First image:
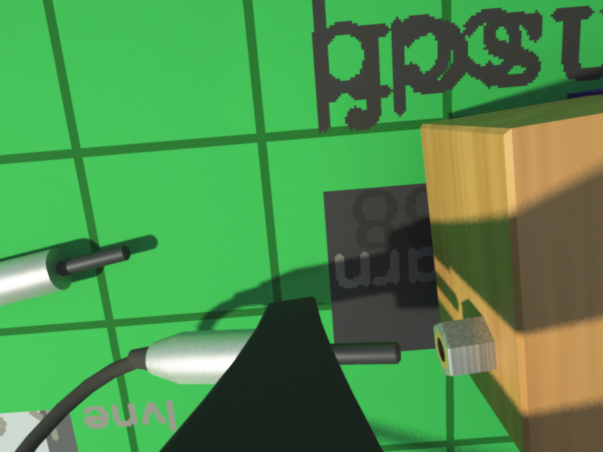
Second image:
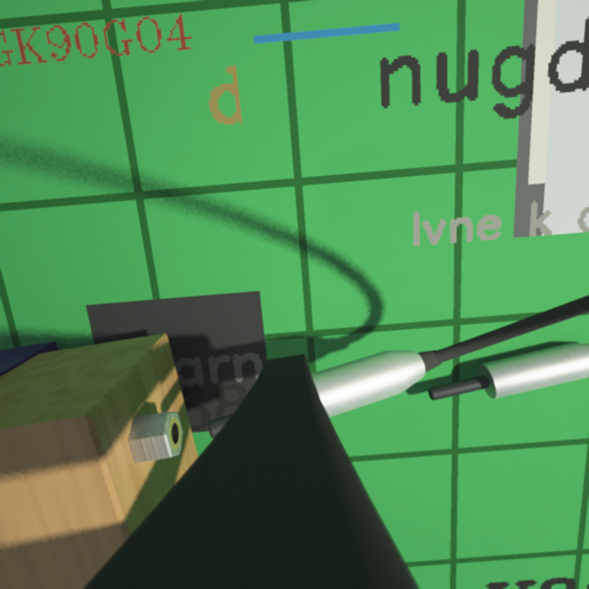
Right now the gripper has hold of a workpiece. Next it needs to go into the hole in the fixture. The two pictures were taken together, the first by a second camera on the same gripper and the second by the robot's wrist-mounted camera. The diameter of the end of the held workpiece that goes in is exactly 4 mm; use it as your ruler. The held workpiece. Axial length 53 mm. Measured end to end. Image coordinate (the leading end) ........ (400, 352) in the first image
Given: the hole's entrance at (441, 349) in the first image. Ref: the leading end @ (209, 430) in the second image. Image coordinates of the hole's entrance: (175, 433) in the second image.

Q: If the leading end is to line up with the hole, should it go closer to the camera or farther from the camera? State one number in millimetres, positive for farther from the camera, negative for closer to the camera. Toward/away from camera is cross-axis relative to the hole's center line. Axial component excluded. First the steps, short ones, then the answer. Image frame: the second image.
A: The second image: leading end at (209, 430), hole at (175, 433)
The first image: leading end at (400, 352), hole at (441, 349)
Let g be the gap along the axis, d the offset away from the second image's camera, and s the offset downward in the second image
s ≈ 0.6 mm
In the second image it looks 7.1 mm out along the axis: 0.94 g + 0.35 d = 7.1
In the first image it looks -0.6 mm across the axis (down is positive): -0.87 d - 0.48 s = -0.6
Solving: g = 7.4 mm, d = 0.4 mm
=> -0.4
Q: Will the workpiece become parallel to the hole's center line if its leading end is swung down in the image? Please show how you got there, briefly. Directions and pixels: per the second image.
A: Leading end at (209, 430)
50 mm back along its center line: (407, 366)
If it were straight, that would be at (436, 395)
The difference has a component of 35.0 px up in the image
At about 4.45 px/mm, that's 35.0 / 4.45 = 7.9 mm
Its back end leans asin(7.9 / 50) = 9° that way, so its leading end points down in the image
=> no
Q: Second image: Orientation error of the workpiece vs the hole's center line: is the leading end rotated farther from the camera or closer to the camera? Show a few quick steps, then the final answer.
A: If it were straight, the workpiece would be seen about 74° from end-on
It's seen about 87° from end-on
Its back end leans 87 - 74 = 13° farther from the camera, so its leading end points closer to the camera
=> closer
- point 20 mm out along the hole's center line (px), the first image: (333, 366)
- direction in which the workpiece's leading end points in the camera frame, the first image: [0.95, -0.11, -0.31]
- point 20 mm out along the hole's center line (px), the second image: (264, 419)
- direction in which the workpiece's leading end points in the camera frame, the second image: [-0.94, 0.24, -0.24]
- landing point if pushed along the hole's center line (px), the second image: (175, 435)
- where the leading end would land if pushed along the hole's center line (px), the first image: (440, 346)
